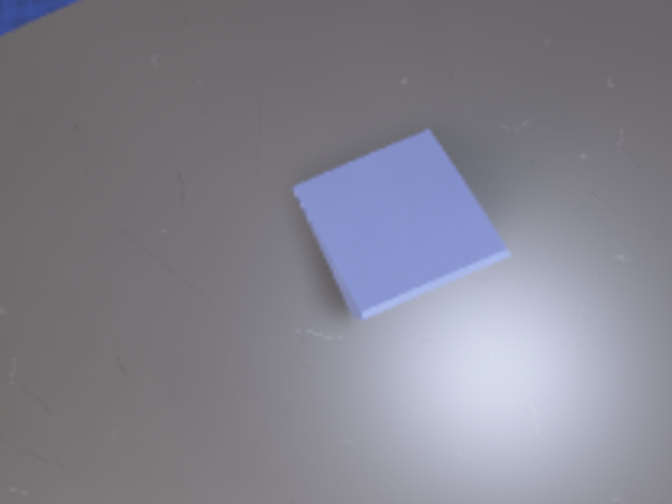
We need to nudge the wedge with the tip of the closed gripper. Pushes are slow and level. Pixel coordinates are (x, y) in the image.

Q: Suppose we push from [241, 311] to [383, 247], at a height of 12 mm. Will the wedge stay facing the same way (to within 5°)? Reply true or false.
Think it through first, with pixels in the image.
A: In the image, it goes mostly right.
The center of mass is at [404, 238].
The push's line passes through the center of mass.
Pushing right, through the center of mass, slides it with almost no turn.
Answer: true
